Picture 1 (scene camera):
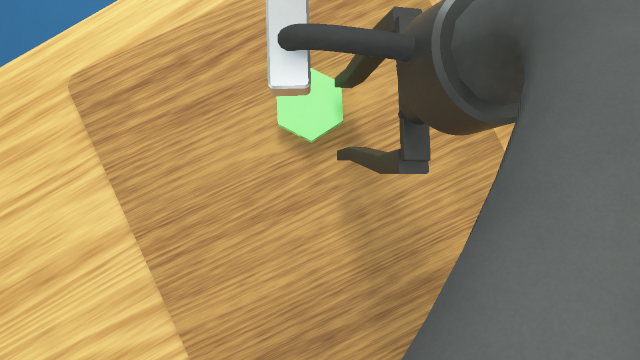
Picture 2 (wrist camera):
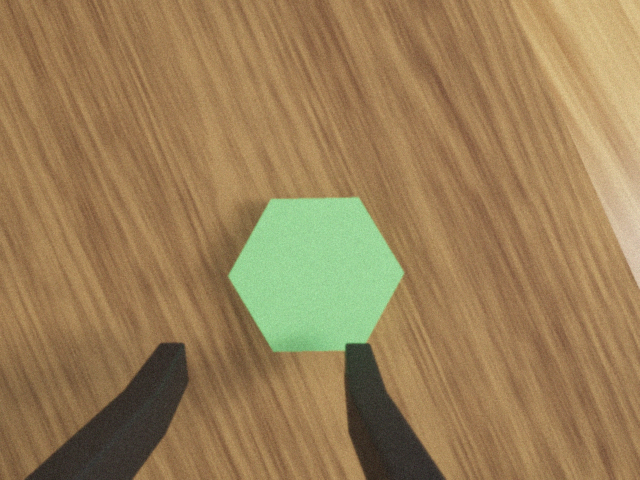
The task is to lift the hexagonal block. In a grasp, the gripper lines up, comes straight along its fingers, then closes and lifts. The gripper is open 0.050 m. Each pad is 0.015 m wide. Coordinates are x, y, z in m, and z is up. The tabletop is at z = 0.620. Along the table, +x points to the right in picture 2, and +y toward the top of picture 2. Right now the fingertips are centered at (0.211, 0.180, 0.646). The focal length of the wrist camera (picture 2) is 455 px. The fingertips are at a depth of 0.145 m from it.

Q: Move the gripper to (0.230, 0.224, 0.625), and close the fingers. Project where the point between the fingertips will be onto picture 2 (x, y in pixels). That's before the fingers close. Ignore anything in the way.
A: (324, 228)

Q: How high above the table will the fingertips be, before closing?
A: 0.005 m

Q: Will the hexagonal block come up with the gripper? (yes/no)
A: no

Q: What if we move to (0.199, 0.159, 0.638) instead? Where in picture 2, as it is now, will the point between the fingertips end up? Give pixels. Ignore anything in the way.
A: (232, 419)

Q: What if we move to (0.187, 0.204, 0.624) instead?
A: (208, 282)
